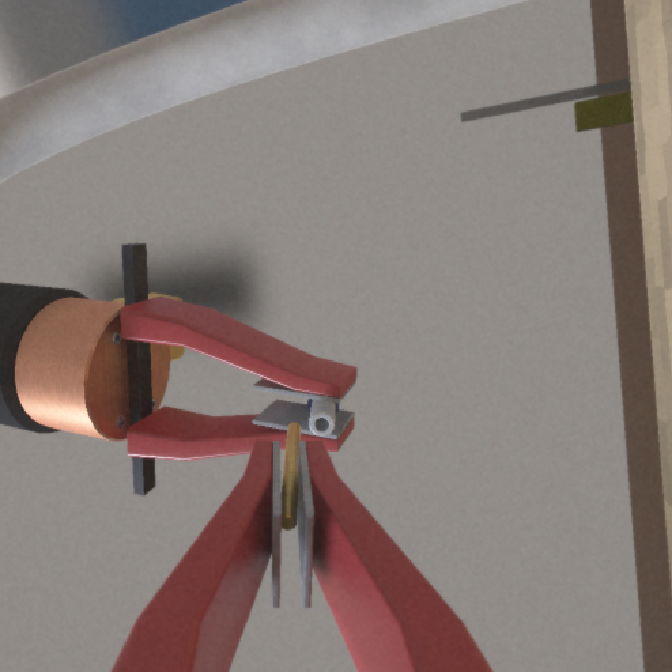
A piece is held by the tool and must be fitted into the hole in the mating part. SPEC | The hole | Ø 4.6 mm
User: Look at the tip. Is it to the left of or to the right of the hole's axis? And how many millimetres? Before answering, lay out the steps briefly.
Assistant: Tip at (294, 427), hole at (321, 424)
Gap along the axis ≈ 8.9 mm
Pushed straight in, it lands at (296, 416)
Its miss has a component of 26.2 px to the left
Scale that way ≈ 3.13 px/mm
Offset = 26.2 / 3.13 = 8.4 mm
So: Left, 8.4 mm
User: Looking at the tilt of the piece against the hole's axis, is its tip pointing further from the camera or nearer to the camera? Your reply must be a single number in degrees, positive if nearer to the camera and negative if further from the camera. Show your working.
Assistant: If it were straight, the piece would be seen about 24° from end-on
It's seen about 25° from end-on
Its back end leans 25 - 24 = 1° further from the camera, so its tip points nearer to the camera
So: 1
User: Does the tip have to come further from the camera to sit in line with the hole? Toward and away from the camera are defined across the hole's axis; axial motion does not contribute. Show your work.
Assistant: Tip at (294, 427), hole at (321, 424)
Gap along the axis ≈ 8.9 mm
Pushed straight in, it lands at (296, 416)
Its miss has a component of 4.5 px nearer to the camera
Scale that way ≈ 2.9 px/mm
Offset = 4.5 / 2.9 = 1.6 mm
So: Yes
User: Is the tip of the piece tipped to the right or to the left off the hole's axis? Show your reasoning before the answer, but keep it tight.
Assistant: Tip at (294, 427)
30 mm back along its center line: (290, 478)
If it were straight, that would be at (285, 476)
The difference has a component of 5.6 px to the right
At about 3.97 px/mm, that's 5.6 / 3.97 = 1.4 mm
Its back end leans asin(1.4 / 30) = 3° that way, so its tip points to the left
So: Left
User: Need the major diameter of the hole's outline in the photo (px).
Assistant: 14 px
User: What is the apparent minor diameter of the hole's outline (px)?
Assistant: 13 px
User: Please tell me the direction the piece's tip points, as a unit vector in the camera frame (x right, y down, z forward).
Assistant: [0.07, -0.26, 0.96]
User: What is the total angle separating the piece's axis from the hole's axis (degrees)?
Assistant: 3°
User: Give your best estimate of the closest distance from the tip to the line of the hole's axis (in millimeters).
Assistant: 8.5 mm
